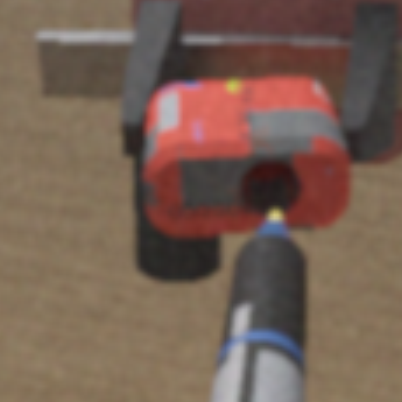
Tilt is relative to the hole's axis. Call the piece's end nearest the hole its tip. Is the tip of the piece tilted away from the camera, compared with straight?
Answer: Yes
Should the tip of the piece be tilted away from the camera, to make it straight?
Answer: No
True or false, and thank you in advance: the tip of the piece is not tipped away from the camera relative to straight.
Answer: False
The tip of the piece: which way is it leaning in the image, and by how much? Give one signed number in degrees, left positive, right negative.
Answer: -6°
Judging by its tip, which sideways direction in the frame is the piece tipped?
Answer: Right
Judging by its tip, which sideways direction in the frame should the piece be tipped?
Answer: Left
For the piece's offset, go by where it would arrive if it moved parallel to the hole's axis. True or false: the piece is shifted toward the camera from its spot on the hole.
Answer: True
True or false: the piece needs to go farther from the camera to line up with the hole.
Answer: True
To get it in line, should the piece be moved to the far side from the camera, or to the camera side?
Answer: To the far side from the camera, 4.2 mm.
